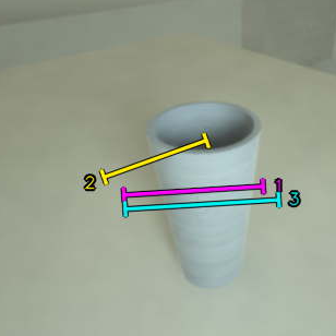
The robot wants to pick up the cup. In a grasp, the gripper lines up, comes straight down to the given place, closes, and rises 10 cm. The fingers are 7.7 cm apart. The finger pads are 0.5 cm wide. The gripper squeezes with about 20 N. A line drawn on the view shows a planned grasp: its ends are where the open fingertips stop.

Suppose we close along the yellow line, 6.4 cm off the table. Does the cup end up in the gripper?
No.
